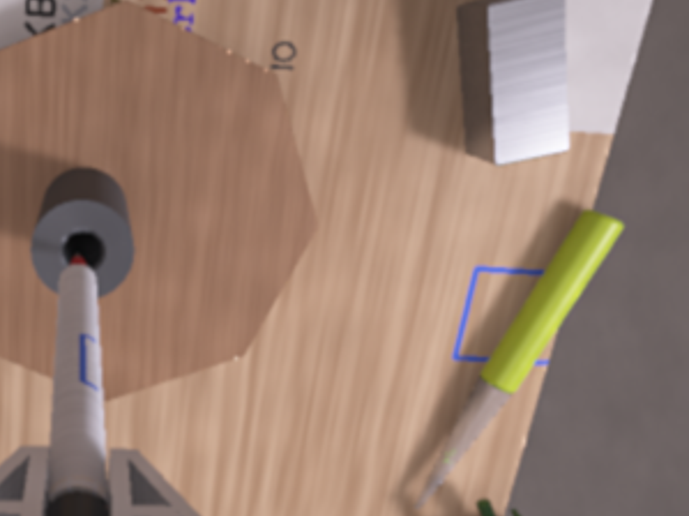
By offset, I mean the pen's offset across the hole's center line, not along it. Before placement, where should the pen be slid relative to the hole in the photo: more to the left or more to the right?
It should be slid more to the right.

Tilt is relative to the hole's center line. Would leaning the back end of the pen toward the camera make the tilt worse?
No

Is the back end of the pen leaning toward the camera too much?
No

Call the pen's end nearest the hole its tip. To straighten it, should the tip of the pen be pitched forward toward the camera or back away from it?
The tip should be pitched back away from the camera.
